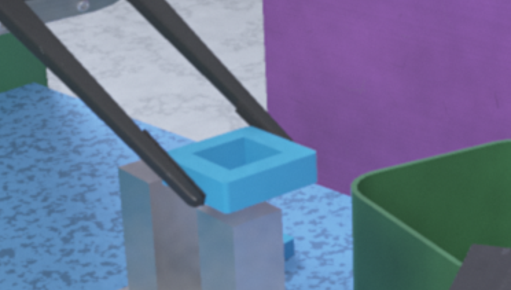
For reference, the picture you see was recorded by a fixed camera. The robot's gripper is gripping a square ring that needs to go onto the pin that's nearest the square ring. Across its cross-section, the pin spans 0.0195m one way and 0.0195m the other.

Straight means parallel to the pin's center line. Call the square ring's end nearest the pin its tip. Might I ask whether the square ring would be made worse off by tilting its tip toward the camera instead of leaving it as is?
Yes
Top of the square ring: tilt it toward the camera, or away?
Toward
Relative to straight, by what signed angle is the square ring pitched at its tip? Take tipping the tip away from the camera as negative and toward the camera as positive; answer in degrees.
+2°
